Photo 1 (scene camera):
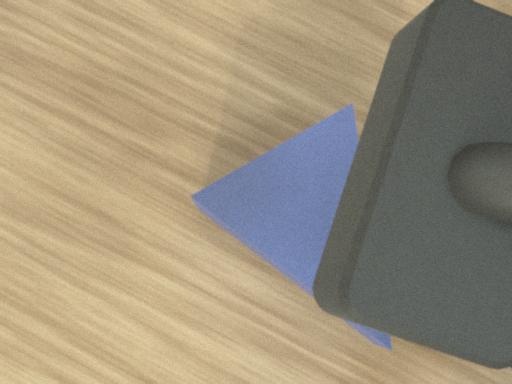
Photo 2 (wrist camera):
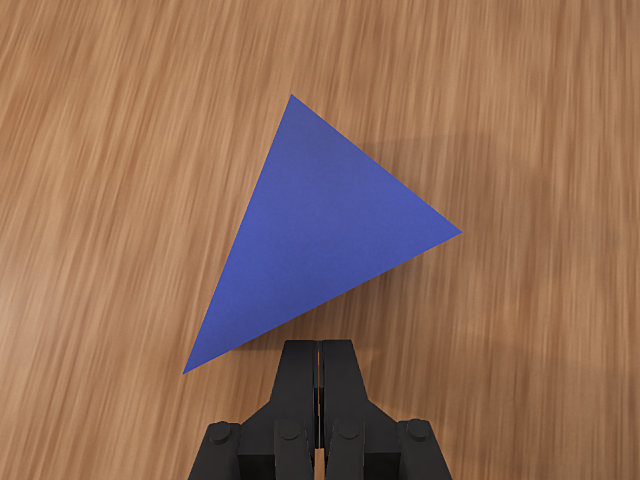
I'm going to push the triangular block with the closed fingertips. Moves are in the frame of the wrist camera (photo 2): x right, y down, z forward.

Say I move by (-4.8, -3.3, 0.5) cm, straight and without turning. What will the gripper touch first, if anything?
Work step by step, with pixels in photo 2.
Path of the gripper's tip: (318, 369) to (177, 265)
Height above the table: 1.6 cm to 1.6 cm
After 0.7 cm, a finger hits the triangular block at (267, 328).
Answer: The triangular block
